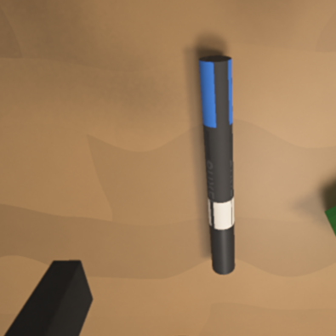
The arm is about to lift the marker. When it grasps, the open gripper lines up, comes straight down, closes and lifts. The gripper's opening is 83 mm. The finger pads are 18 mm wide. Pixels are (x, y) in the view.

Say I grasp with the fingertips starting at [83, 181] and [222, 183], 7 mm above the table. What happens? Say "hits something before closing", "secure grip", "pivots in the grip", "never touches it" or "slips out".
hits something before closing
